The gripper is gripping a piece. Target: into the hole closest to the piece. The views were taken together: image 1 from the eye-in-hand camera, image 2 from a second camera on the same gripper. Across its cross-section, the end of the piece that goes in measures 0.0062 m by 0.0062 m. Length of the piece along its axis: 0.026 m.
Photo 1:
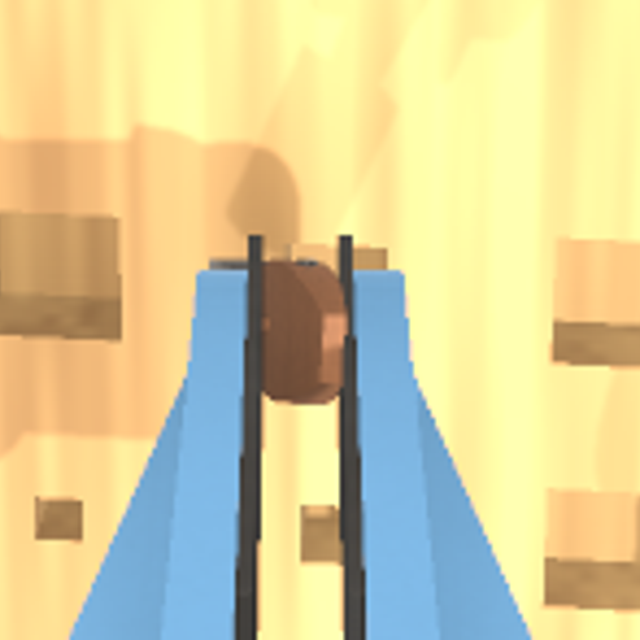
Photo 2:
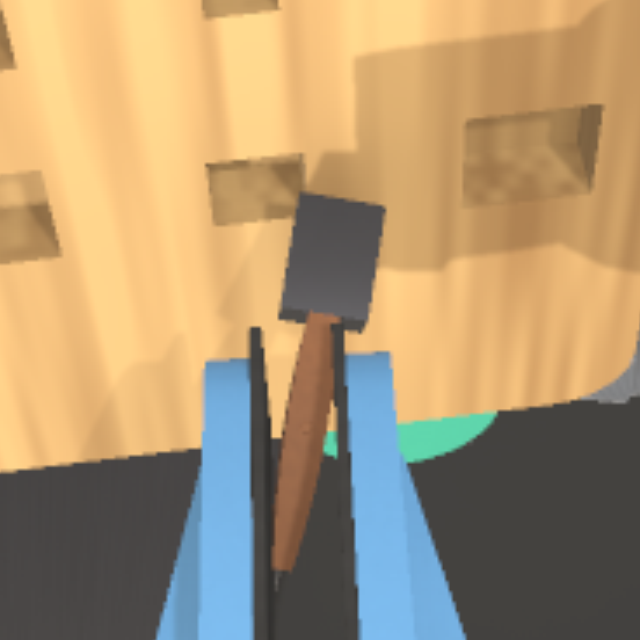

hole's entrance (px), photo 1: (335, 290)
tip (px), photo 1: (250, 306)
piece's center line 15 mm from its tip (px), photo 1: (294, 329)
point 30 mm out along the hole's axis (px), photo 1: (296, 579)
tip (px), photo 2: (340, 207)
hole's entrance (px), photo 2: (258, 190)
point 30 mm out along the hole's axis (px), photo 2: (307, 550)
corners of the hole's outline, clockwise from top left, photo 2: (205, 163), (304, 152), (308, 215), (213, 226)
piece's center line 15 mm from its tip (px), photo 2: (306, 412)
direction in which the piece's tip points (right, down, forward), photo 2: [0.16, -0.98, 0.13]
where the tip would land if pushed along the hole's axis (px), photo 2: (335, 180)
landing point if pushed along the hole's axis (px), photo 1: (254, 286)
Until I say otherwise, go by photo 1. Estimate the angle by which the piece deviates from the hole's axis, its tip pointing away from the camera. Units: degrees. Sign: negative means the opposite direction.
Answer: 29.8
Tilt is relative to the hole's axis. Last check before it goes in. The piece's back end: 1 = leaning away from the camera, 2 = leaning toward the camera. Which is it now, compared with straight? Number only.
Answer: 2
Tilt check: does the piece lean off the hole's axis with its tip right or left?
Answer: left
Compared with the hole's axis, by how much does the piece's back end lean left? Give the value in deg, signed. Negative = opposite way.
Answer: -12.3
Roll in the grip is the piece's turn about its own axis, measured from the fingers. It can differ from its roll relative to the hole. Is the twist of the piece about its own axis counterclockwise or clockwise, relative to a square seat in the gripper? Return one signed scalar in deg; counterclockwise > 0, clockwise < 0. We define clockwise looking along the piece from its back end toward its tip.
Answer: -4.0
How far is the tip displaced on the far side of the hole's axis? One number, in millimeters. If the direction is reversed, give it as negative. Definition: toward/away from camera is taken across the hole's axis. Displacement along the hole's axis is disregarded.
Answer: 0.8
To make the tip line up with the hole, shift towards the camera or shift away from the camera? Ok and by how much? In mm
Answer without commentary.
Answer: towards, 0.8 mm
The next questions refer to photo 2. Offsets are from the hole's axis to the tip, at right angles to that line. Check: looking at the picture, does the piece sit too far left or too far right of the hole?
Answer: Too far right
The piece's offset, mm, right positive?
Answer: 5.7 mm
